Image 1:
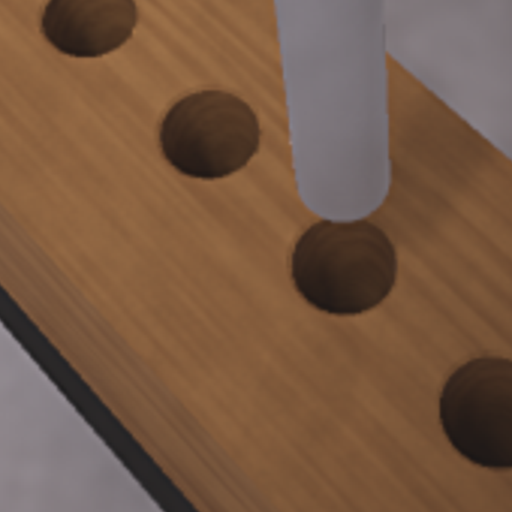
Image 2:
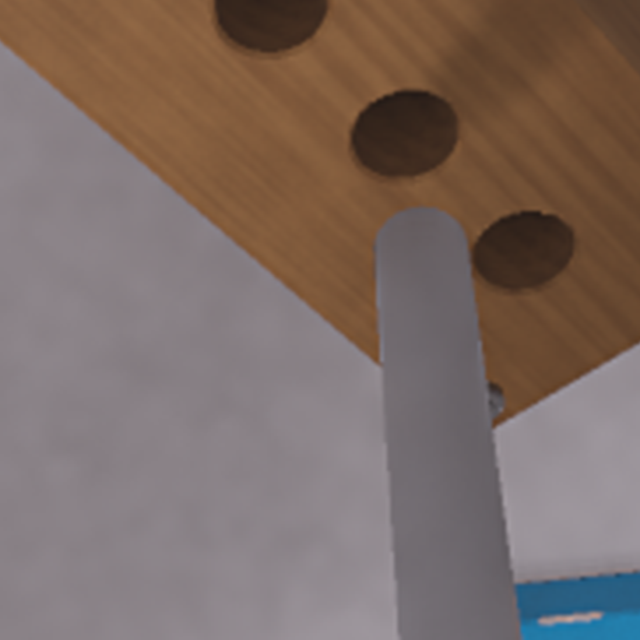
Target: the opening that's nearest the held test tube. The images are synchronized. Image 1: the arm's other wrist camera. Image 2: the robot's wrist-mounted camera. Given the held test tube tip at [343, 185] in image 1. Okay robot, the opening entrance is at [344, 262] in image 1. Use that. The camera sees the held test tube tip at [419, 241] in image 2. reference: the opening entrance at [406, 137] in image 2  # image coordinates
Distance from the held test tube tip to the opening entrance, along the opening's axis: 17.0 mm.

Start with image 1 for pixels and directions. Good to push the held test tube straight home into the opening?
No. Tilt the held test tube's tail end 4 deg right and 5 deg to the near side, pivoting on its leading end. Then guide it straight in.
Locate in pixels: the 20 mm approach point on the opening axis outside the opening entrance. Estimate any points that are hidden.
[349, 172]
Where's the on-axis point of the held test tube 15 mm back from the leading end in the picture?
[336, 92]
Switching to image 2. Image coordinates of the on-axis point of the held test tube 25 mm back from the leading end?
[436, 406]
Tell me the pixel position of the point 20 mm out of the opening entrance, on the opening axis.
[428, 263]
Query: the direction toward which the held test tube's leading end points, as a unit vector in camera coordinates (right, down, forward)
[0.06, -0.65, 0.76]
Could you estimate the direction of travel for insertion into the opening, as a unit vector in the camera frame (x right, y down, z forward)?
[0.00, -0.72, 0.69]
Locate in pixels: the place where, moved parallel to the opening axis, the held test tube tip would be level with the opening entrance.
[401, 136]
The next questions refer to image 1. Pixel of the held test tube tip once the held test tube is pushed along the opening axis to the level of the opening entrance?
[339, 260]
